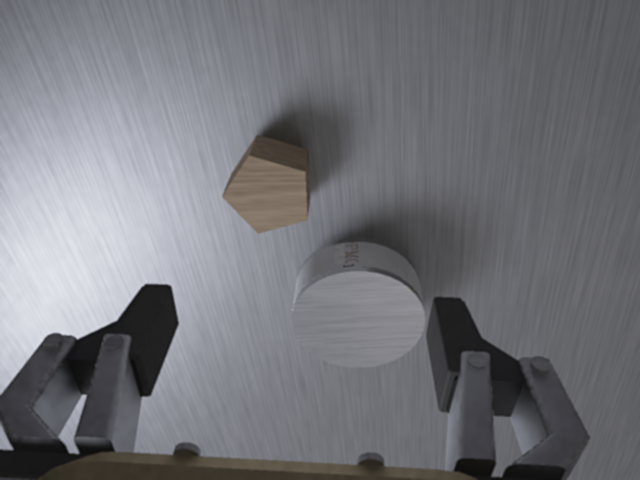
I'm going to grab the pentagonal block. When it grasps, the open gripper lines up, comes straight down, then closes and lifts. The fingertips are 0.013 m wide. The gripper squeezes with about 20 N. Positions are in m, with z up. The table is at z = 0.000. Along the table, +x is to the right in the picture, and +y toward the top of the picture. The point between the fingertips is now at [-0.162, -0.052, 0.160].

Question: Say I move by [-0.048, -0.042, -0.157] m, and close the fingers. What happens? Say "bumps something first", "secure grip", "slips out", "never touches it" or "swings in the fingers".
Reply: bumps something first

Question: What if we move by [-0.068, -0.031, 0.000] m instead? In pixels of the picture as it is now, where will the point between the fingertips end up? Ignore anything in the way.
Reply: [99, 373]

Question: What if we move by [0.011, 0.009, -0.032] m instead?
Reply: [340, 225]
